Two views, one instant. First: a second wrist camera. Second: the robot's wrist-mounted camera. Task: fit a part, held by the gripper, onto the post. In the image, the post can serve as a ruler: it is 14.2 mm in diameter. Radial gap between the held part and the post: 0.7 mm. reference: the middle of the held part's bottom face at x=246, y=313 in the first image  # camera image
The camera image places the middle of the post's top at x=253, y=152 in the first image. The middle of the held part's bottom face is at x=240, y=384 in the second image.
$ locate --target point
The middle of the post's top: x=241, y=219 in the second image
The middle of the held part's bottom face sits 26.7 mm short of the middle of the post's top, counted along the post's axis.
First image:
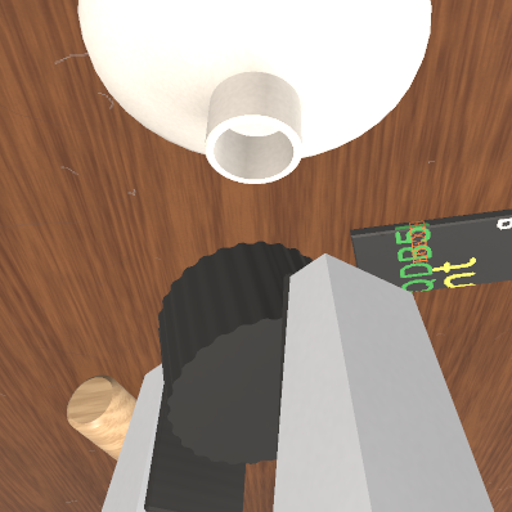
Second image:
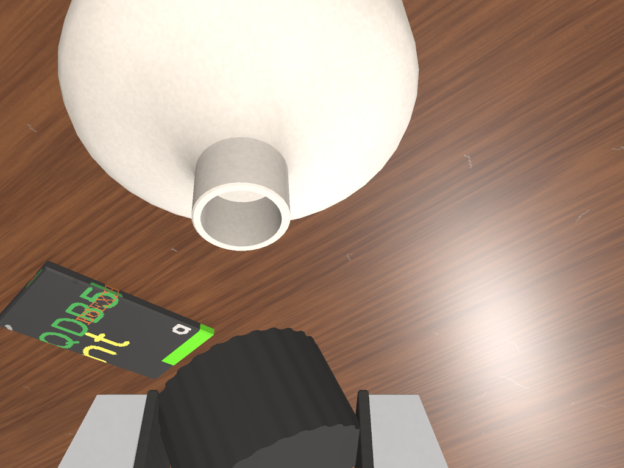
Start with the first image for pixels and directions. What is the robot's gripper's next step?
Swing the part's back end 12° left and 18° to the far side, pivoting on its leading end. Then slide it straight on.
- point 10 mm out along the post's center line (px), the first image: x=251, y=205
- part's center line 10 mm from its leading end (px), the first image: x=264, y=376
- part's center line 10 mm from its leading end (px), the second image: x=273, y=461
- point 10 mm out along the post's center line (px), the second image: x=240, y=274
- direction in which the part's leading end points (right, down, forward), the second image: [-0.42, -0.68, 0.60]
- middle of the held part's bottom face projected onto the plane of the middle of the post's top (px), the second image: x=242, y=218
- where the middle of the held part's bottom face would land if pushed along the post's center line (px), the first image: x=252, y=151
